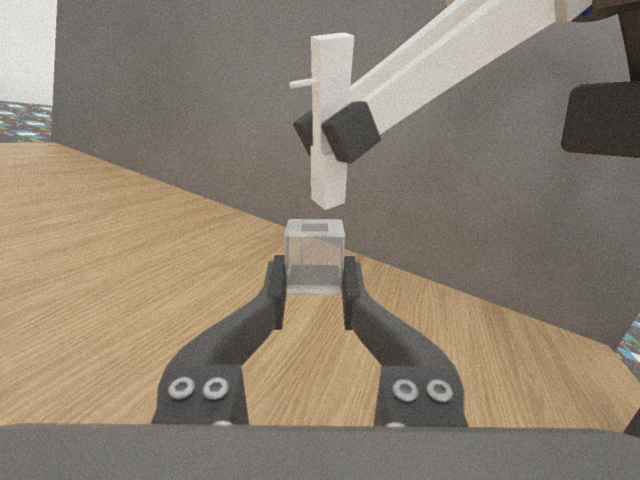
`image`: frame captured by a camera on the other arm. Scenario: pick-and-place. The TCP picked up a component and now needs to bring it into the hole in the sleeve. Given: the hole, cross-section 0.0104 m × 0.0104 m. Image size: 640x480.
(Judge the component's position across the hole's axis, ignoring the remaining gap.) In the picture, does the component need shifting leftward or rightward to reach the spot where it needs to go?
It needs shifting leftward.
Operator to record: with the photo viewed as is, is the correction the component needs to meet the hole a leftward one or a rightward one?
Leftward
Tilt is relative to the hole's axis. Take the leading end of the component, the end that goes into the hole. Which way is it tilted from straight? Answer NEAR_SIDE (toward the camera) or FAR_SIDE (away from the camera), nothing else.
FAR_SIDE
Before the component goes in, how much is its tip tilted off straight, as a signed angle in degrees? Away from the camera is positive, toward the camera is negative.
+19°
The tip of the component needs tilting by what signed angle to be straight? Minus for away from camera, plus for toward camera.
+19°
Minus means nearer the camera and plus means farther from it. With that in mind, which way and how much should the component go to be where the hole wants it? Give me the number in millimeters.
-2 mm
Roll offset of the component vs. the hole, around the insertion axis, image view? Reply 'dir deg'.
ccw 33
